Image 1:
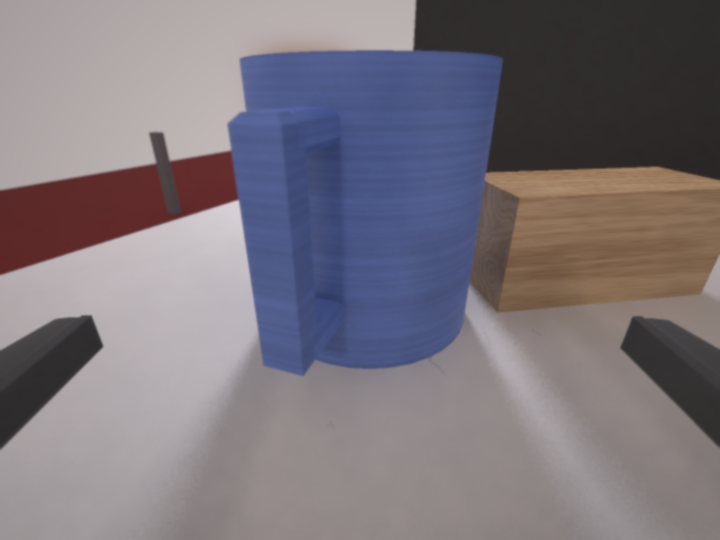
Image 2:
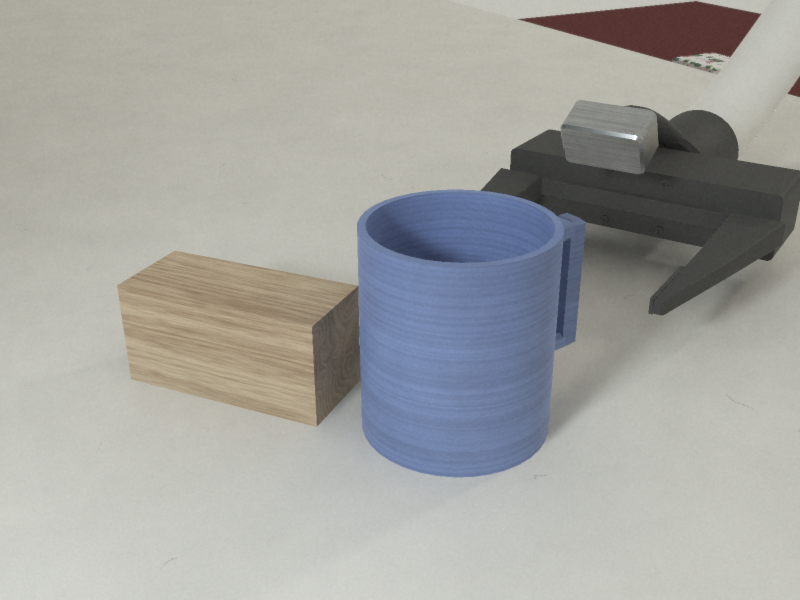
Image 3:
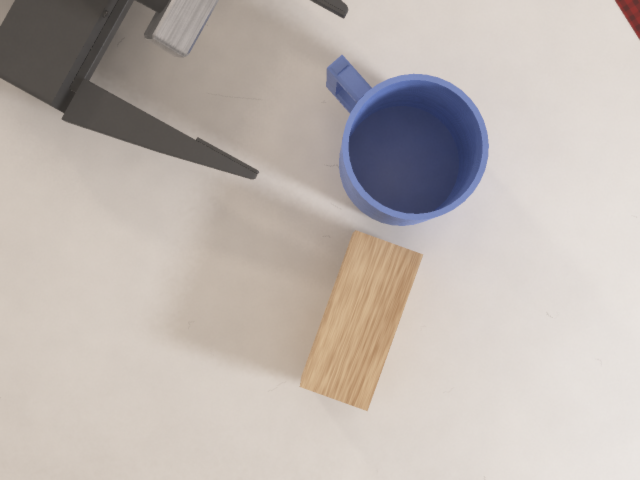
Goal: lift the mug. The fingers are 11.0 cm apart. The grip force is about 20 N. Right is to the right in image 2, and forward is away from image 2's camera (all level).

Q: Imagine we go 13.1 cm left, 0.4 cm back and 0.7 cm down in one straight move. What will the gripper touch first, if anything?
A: The mug
